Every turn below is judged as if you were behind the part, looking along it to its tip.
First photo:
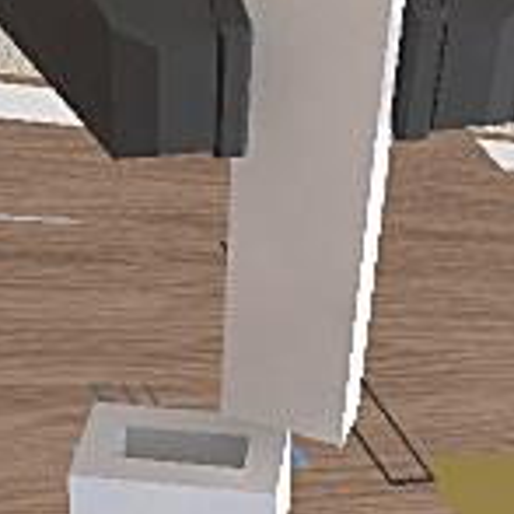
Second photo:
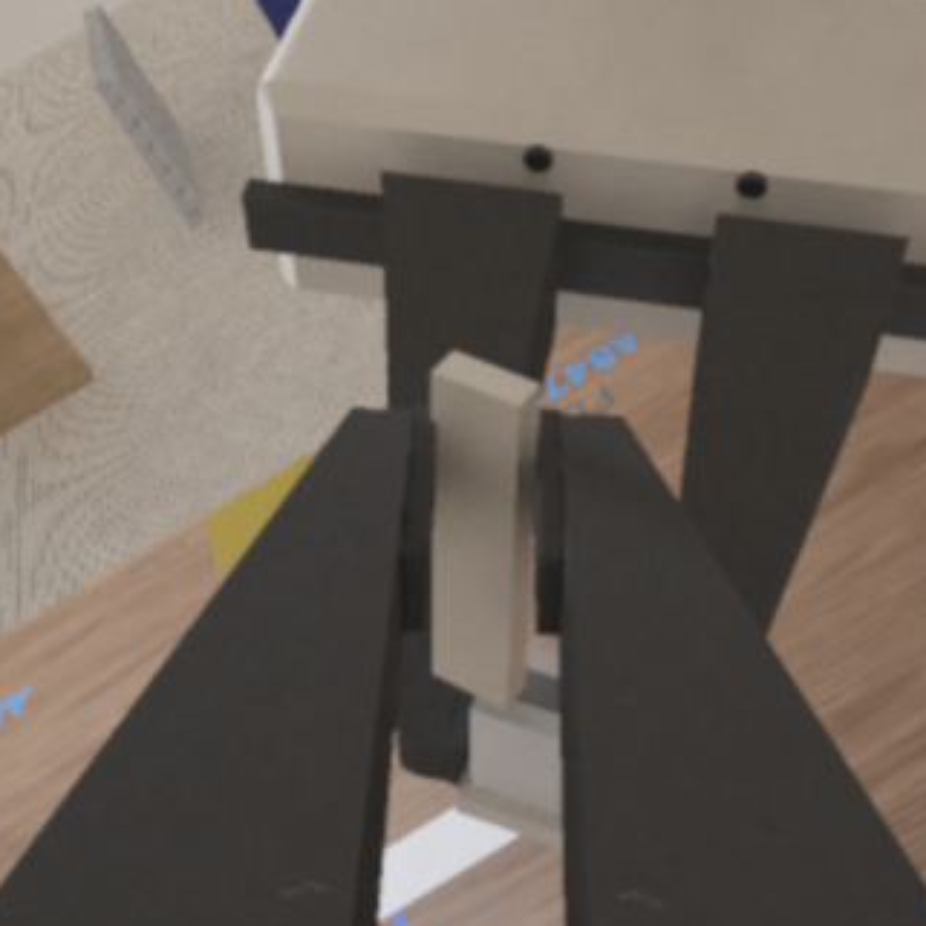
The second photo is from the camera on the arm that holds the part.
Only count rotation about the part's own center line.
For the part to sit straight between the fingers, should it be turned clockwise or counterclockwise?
Counterclockwise
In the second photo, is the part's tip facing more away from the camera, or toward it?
Away
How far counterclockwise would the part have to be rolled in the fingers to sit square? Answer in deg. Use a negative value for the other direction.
31
